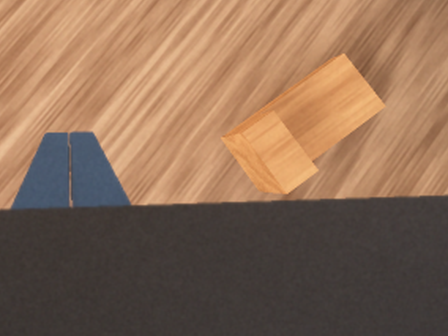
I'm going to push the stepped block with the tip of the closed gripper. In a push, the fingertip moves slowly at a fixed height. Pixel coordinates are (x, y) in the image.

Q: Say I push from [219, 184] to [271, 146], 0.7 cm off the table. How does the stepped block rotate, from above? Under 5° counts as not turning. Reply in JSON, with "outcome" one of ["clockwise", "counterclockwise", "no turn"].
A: {"outcome": "no turn"}

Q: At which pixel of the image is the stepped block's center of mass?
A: [294, 129]
